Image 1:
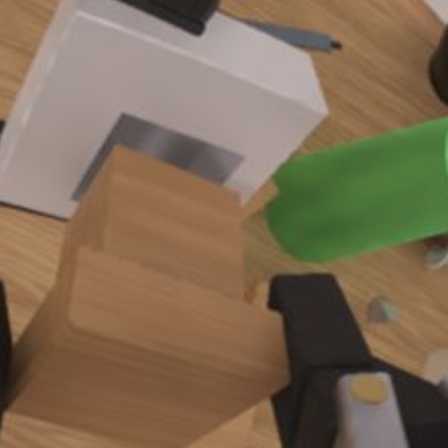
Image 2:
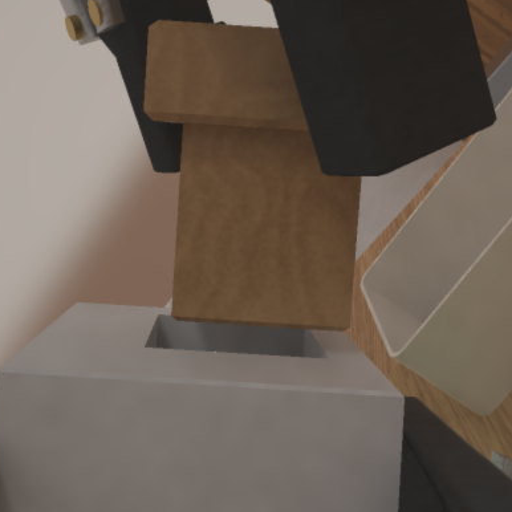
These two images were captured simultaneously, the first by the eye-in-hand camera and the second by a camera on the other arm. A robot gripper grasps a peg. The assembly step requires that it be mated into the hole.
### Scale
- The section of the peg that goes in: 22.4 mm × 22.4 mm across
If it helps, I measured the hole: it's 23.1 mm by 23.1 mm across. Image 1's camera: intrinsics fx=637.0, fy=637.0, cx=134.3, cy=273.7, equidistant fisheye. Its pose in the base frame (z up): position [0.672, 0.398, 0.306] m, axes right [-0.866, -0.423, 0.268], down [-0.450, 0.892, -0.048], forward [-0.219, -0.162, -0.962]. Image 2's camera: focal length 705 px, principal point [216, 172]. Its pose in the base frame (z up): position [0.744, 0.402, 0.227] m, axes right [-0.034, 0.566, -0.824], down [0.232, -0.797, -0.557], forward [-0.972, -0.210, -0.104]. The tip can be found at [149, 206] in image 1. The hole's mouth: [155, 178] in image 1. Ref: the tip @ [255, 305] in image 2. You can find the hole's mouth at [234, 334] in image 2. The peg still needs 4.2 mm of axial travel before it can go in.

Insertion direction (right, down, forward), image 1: [-0.01, -0.83, 0.56]
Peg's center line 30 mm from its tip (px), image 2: [270, 92]
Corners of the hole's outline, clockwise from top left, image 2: [158, 314], [305, 323], [329, 359], [144, 347]
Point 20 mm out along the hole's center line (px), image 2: [243, 192]
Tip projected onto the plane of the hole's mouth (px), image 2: [253, 335]
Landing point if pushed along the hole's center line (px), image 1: [149, 188]
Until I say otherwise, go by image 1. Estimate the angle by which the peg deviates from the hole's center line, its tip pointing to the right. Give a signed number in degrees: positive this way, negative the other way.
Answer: 4
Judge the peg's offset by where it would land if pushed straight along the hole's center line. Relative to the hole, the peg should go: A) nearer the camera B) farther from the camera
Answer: A
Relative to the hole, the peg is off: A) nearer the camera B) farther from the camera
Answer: B
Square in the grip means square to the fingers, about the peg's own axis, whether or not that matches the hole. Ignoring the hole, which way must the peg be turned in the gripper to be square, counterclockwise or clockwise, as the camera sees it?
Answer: It must be turned counterclockwise in the gripper.
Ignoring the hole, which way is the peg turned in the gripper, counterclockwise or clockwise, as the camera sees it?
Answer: It's turned clockwise in the gripper.
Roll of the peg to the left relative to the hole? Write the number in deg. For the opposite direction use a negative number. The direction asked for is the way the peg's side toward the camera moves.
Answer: 0
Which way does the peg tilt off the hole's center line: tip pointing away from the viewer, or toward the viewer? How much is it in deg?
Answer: Away, 2°
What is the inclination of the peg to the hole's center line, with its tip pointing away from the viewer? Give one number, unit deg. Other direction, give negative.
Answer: 2
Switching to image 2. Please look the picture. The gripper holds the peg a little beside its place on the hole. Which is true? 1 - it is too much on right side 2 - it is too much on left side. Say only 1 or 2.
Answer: 1
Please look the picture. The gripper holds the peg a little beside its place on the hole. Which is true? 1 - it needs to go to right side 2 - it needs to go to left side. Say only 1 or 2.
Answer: 2
